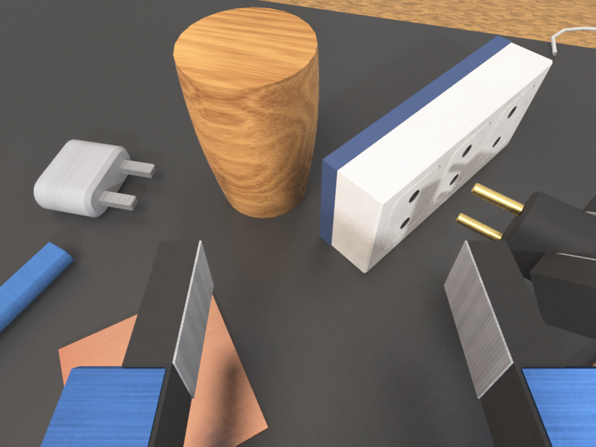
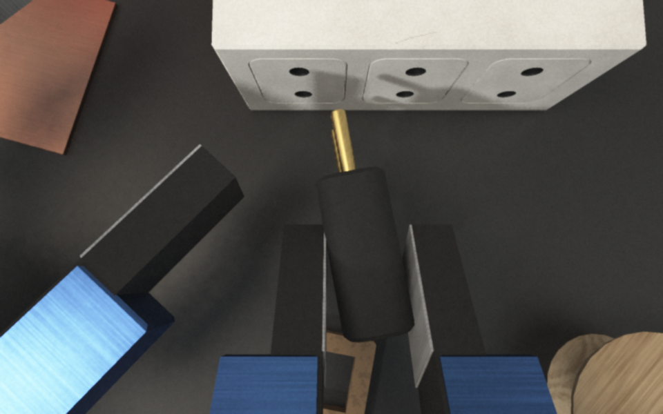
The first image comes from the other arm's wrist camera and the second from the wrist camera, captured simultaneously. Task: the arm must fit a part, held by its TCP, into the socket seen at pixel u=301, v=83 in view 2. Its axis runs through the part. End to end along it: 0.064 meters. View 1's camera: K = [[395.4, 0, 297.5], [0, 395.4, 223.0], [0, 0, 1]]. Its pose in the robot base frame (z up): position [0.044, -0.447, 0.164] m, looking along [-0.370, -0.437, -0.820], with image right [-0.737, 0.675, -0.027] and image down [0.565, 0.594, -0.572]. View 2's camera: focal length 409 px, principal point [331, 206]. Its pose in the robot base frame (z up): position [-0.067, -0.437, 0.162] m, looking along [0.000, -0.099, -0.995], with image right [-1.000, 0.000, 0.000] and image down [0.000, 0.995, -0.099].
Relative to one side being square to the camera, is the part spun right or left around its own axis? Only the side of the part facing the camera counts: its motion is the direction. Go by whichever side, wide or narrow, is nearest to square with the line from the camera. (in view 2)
Right

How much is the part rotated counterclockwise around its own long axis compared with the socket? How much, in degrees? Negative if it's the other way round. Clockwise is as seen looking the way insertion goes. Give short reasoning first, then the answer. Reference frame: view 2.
Across its tip, its midline runs from [330, 122] to [343, 119]
Matched to the socket, that would run from [330, 122] to [343, 119]
So it's rolled about 0°
So: 0

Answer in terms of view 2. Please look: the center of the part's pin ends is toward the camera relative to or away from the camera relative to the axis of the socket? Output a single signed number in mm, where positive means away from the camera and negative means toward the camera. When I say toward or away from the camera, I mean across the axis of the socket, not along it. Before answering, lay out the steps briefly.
View 2: tip at [337, 121], socket at [301, 83]
View 1: tip at [465, 203], socket at [409, 210]
Let g be the gap along the axis, d the offset away from view 2's camera, and s the offset to the right in view 2
s ≈ 11.6 mm
In view 2 it looks 10.8 mm out along the axis: 0.92 g + 0.38 d - 0.02 s = 10.8
In view 1 it looks -15.2 mm across the axis (down is positive): 0.62 d - 0.78 s = -15.2
Solving: g = 16.1 mm, d = -9.9 mm
So: -9.9

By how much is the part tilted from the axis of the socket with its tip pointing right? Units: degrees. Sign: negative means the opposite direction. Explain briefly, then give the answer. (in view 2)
Tip at [337, 121]
50 mm back along its center line: [367, 280]
If it were straight, that would be at [337, 282]
The difference has a component of 30.1 px right
At about 3.31 px/mm, that's 30.1 / 3.31 = 9.1 mm
Its rear end leans asin(9.1 / 50) = 10° that way, so its tip points left
So: -10

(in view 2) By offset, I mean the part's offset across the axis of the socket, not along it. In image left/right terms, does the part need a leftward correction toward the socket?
Yes

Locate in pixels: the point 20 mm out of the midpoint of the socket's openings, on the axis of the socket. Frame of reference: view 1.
[449, 239]

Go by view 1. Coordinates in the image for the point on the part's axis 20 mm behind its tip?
[515, 227]

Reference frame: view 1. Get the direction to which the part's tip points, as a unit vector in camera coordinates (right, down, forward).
[-0.80, -0.49, 0.36]

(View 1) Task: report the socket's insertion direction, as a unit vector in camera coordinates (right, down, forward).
[-0.68, -0.59, 0.44]

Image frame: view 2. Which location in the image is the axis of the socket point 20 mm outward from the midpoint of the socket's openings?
[301, 141]

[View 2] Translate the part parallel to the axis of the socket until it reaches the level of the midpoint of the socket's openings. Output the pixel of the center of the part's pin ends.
[336, 72]

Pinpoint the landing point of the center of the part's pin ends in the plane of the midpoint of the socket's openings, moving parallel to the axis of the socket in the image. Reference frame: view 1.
[432, 181]

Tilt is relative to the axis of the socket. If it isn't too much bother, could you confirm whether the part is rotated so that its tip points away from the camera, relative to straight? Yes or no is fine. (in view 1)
No

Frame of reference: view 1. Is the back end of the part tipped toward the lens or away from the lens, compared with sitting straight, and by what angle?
Away from the lens, 7°
